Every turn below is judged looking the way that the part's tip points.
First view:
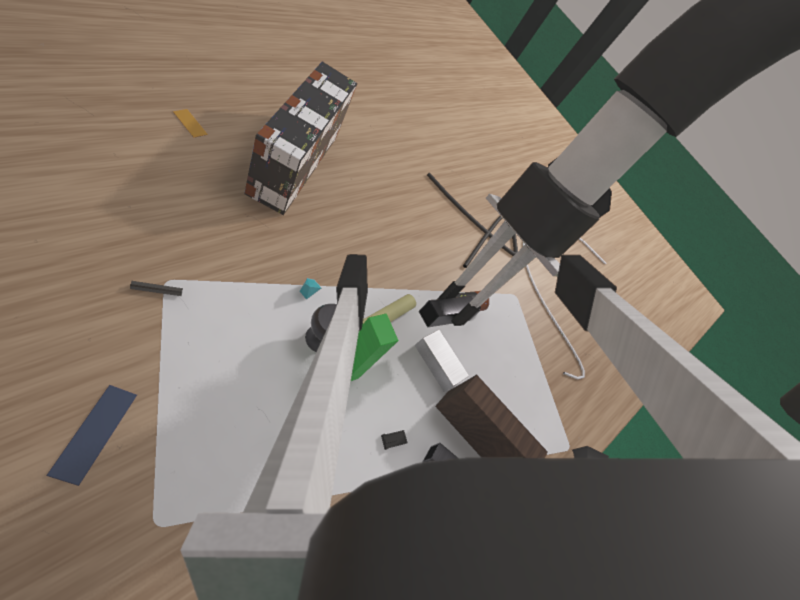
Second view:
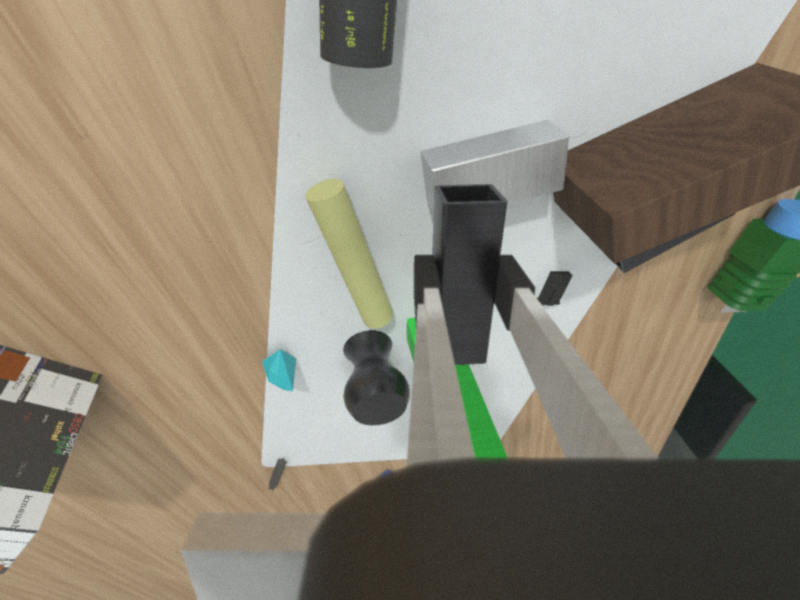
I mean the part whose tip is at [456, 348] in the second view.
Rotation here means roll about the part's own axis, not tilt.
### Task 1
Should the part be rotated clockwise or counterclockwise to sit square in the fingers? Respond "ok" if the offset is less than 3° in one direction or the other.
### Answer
Clockwise
